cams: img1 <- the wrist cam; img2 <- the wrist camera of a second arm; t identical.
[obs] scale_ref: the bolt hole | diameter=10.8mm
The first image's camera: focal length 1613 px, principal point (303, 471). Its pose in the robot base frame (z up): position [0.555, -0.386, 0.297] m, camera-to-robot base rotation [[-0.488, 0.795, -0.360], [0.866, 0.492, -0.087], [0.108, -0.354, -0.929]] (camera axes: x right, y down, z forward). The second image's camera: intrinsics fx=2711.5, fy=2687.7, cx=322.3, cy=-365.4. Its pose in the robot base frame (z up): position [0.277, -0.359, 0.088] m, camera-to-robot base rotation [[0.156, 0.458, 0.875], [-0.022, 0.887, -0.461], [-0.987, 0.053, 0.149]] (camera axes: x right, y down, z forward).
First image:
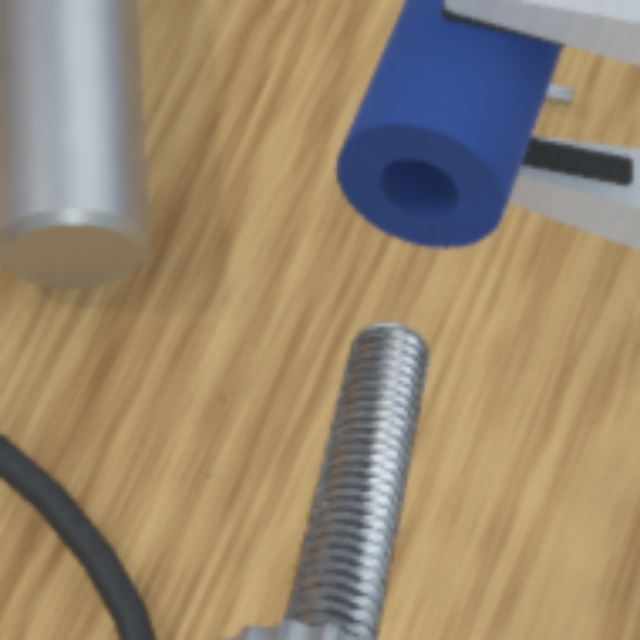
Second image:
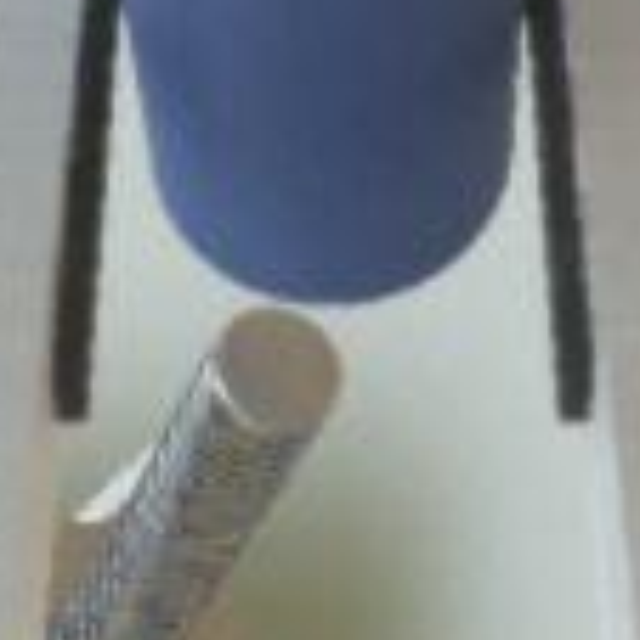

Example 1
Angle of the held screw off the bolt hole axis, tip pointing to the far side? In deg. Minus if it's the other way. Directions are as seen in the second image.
4
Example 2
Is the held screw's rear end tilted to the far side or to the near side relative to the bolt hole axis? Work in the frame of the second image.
near side
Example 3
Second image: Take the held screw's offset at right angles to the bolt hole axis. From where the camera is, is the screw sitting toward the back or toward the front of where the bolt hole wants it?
front
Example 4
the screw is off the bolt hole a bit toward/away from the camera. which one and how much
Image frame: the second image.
toward, 3.5 mm
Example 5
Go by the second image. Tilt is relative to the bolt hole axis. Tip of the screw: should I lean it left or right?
Left.
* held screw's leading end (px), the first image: (390, 351)
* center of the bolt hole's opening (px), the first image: (419, 188)
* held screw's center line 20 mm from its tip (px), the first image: (366, 463)
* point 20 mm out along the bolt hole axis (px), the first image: (373, 305)
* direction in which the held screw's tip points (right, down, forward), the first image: [0.17, -0.68, 0.72]
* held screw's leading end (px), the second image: (277, 366)
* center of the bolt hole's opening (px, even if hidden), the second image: (331, 135)
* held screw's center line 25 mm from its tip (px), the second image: (194, 509)
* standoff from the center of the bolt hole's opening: 28.6 mm
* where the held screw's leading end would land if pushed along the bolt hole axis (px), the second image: (260, 191)
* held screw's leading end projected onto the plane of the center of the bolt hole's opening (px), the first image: (455, 179)
